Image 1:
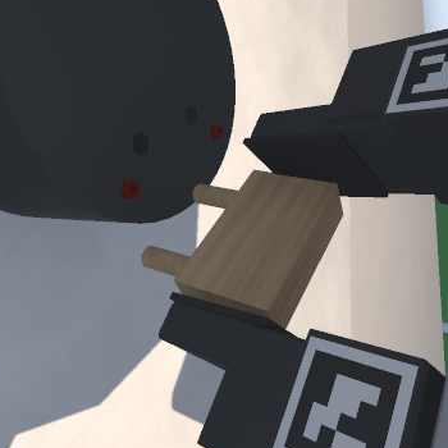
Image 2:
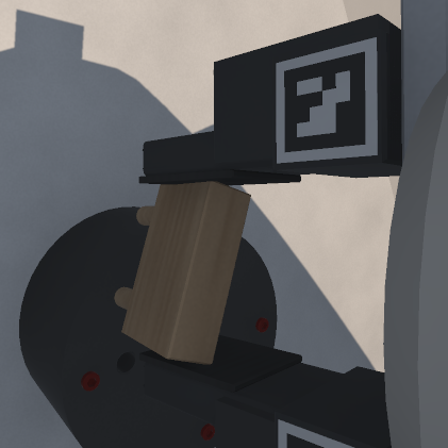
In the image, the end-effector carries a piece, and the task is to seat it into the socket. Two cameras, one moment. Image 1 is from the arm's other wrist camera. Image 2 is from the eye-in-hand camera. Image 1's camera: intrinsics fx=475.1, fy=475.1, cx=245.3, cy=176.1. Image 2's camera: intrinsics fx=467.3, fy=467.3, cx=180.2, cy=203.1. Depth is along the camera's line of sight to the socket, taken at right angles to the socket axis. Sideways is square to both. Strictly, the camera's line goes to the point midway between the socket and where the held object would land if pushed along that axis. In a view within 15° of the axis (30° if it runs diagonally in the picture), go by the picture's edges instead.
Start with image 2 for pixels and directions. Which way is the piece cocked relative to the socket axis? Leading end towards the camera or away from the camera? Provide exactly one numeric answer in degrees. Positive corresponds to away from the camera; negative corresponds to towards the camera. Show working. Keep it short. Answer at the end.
Leading end at x=133, y=255
30 mm back along its center line: x=193, y=268
If it were straight, that would be at x=202, y=284
The difference has a component of 14.7 px towards the camera
At about 3.78 px/mm, that's 14.7 / 3.78 = 3.9 mm
Its back end leans asin(3.9 / 30) = 7° that way, so its leading end points away from the camera
So: 7

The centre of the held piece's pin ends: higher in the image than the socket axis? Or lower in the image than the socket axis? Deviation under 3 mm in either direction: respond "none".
Higher

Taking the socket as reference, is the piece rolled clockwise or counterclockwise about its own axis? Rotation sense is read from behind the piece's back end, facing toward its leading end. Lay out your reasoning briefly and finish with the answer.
Across its leading end, its midline runs from x=120, y=306 to x=146, y=206
Matched to the socket, that would run from x=108, y=301 to x=158, y=212
So it's rolled about 16° counterclockwise
So: Counterclockwise

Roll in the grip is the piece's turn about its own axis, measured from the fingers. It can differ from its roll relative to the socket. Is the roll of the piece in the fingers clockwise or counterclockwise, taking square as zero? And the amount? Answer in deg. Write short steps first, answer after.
Across its leading end, its midline runs from x=120, y=306 to x=146, y=206
Square in the fingers, that would run from x=133, y=306 to x=133, y=204
So it's rolled about 17° clockwise
So: Clockwise, 17°

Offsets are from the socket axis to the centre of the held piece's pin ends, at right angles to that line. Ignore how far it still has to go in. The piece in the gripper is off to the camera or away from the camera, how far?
To the camera, 18.9 mm.

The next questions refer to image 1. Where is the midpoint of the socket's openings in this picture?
x=169, y=128

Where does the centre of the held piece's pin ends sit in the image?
x=173, y=222

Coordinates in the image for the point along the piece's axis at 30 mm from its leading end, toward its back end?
x=281, y=249

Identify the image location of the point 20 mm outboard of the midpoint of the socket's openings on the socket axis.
x=232, y=123

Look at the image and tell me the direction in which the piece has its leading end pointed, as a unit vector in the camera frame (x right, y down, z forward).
[-0.84, -0.13, 0.53]

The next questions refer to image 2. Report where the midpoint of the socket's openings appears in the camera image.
x=146, y=328

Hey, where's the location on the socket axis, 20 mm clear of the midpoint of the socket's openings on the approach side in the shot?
x=186, y=354

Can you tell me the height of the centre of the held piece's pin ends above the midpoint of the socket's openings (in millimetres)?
5.6 mm

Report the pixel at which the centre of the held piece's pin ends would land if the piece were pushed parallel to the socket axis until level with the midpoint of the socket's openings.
x=123, y=251

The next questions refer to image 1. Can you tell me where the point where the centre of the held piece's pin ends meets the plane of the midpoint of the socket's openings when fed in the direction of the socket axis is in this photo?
x=156, y=221

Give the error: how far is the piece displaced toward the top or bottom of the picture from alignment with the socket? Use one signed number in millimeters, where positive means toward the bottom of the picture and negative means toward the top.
+23.8 mm

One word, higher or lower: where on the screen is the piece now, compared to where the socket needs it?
lower
